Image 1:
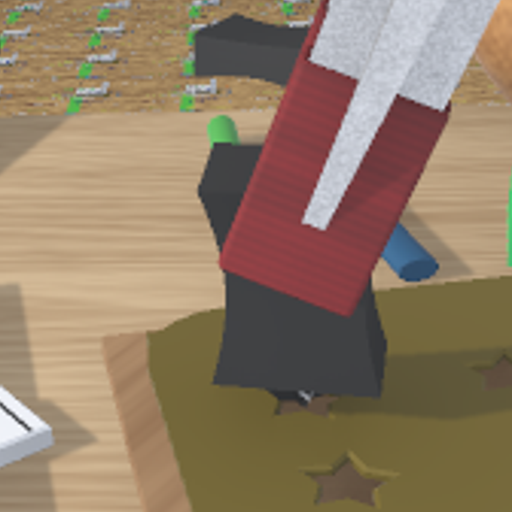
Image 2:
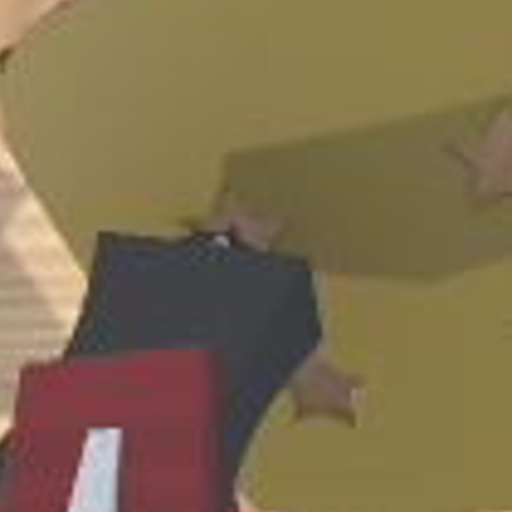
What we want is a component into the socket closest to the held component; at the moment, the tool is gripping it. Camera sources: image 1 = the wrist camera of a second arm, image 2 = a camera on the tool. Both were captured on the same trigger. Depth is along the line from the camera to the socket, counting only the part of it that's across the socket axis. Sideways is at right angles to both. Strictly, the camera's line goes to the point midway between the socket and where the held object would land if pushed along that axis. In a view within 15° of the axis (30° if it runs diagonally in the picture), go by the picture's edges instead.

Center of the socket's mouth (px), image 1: (305, 395)
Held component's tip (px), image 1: (300, 393)
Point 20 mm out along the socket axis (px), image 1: (307, 290)
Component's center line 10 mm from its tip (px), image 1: (300, 347)
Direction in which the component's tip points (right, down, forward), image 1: [0.11, 0.79, 0.61]
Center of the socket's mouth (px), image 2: (235, 240)
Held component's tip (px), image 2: (229, 246)
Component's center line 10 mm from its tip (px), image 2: (200, 305)
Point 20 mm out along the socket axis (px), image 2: (174, 342)
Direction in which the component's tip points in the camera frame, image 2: [0.37, -0.80, 0.48]
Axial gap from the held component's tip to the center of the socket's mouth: 1 mm
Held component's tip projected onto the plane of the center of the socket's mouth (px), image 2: (231, 242)
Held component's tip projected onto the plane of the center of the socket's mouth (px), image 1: (300, 396)
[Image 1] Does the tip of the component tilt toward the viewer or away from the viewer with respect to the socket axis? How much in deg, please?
9° away
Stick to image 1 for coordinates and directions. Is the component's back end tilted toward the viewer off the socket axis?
Yes
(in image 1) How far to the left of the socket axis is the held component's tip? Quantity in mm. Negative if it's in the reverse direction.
+1
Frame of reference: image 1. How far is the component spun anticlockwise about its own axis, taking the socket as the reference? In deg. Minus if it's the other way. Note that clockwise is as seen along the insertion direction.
-22
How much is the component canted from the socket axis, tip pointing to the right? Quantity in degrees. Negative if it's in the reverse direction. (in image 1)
+2
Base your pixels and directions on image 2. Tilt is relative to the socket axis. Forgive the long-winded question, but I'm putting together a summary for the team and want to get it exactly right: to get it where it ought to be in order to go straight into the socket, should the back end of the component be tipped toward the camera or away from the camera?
Toward
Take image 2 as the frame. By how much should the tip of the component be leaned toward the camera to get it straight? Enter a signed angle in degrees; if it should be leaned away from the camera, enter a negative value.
-8°
